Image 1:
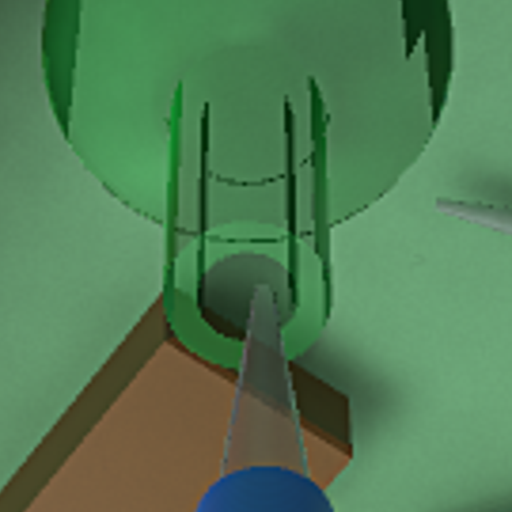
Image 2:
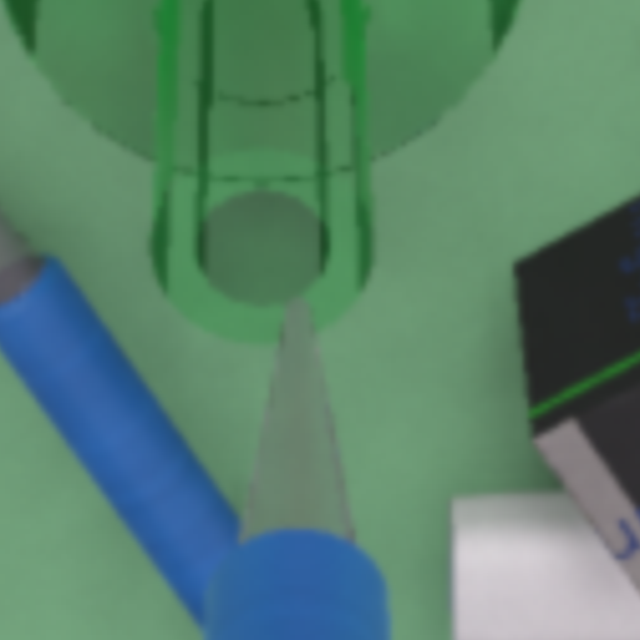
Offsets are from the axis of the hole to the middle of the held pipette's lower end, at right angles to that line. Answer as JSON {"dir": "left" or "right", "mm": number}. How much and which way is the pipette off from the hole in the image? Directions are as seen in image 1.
{"dir": "right", "mm": 1.4}
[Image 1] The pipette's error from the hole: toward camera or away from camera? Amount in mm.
Toward camera, 2.7 mm.
